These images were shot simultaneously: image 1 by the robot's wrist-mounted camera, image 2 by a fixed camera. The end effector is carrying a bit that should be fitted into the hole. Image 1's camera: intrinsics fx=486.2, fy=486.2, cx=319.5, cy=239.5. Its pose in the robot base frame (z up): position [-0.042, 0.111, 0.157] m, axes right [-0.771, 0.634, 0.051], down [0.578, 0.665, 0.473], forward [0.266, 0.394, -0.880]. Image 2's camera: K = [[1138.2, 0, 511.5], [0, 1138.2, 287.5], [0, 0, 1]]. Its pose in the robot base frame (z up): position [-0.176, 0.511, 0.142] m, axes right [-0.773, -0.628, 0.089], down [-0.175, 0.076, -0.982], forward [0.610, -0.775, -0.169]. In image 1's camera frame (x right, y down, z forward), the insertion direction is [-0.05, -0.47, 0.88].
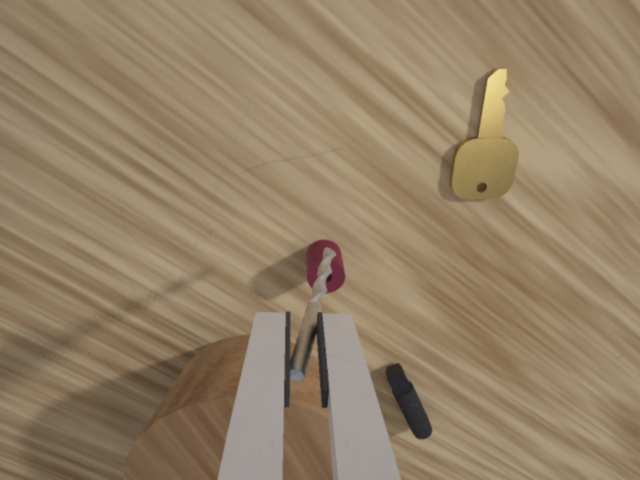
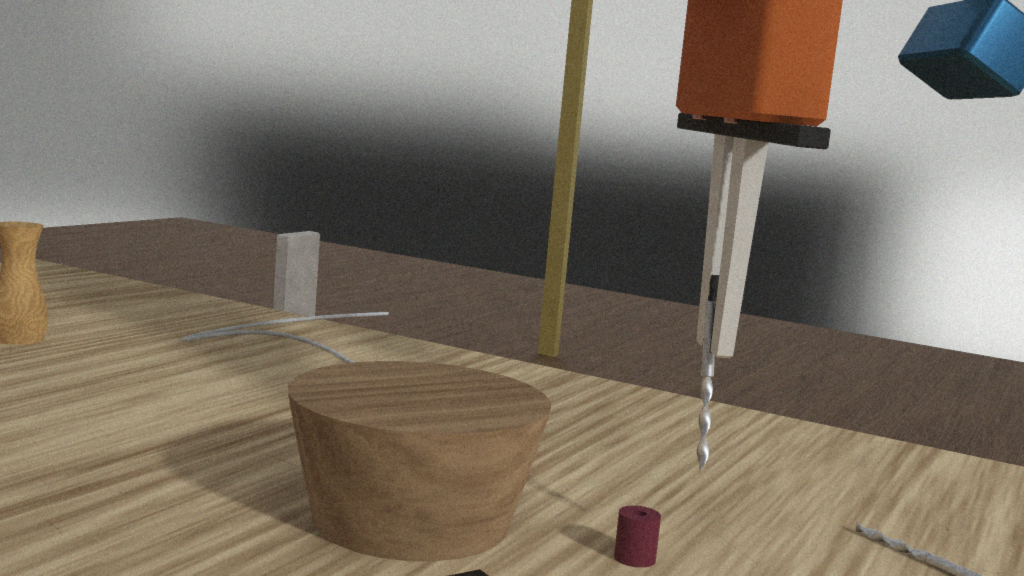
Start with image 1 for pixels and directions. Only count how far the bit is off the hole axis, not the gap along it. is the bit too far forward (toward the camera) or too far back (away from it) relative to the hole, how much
too far forward, 19.9 mm
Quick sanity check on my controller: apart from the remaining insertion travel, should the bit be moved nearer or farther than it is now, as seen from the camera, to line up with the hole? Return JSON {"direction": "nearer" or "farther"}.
{"direction": "farther"}
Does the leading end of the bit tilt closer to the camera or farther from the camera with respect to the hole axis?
Farther
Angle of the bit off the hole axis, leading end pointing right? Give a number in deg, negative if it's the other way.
11
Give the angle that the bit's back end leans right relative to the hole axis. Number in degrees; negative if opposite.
-11
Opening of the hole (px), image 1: (326, 277)
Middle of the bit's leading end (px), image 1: (330, 251)
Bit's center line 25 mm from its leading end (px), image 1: (318, 294)
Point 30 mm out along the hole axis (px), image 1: (332, 329)
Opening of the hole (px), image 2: (639, 513)
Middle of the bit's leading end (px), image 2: (701, 469)
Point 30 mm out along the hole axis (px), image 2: (649, 427)
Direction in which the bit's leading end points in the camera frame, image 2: [-0.07, 1.00, -0.03]
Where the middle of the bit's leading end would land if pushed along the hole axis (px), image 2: (696, 514)
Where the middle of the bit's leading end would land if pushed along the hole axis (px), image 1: (327, 228)
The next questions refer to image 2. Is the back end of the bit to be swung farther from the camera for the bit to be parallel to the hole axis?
No
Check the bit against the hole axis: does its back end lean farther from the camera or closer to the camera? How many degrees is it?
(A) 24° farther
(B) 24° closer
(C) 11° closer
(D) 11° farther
D
